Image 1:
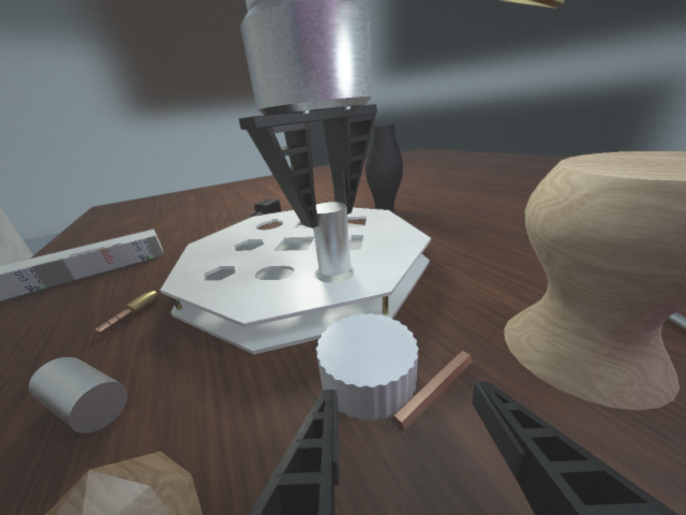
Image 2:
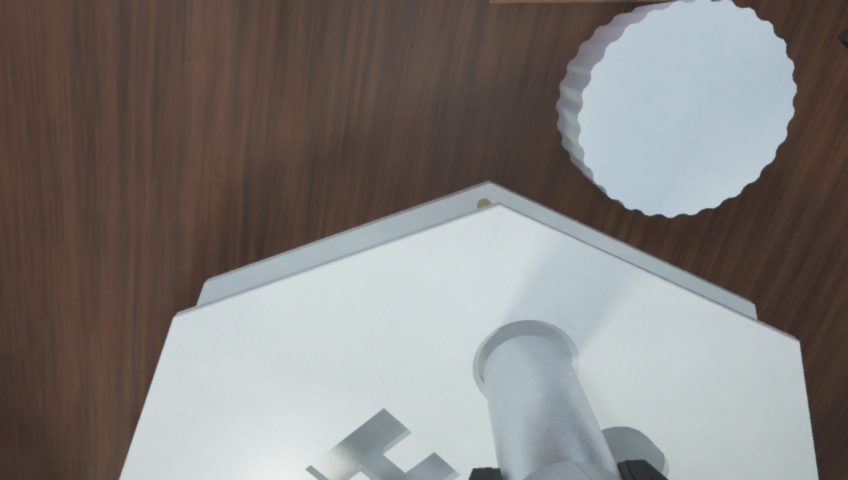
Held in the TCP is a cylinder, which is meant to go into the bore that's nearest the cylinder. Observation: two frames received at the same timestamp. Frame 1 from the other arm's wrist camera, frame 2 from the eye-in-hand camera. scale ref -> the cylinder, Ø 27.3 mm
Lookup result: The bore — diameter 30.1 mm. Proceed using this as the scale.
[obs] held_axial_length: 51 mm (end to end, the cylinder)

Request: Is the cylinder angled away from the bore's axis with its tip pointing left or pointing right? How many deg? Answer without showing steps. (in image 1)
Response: 0°
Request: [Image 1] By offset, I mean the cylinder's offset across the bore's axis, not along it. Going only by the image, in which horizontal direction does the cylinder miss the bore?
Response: Rightward
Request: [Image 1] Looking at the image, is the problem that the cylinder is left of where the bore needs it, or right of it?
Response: It's right of it.
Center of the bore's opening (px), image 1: (334, 272)
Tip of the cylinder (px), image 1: (334, 267)
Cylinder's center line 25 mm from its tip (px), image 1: (331, 239)
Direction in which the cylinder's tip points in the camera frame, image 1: [0.10, 0.88, 0.47]
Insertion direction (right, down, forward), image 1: [0.10, 0.88, 0.47]
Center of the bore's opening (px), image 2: (525, 367)
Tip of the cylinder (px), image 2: (527, 373)
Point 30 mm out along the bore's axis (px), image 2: (545, 431)
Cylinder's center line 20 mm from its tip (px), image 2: (540, 416)
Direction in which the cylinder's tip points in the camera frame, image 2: [0.01, -0.35, 0.94]
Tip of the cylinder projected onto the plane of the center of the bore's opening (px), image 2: (524, 364)
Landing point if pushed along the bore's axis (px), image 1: (335, 272)
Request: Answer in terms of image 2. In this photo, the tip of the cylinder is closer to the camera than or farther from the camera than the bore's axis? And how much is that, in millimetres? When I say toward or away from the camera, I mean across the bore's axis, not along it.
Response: 1 mm closer
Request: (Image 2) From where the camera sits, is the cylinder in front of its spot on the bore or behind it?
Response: in front
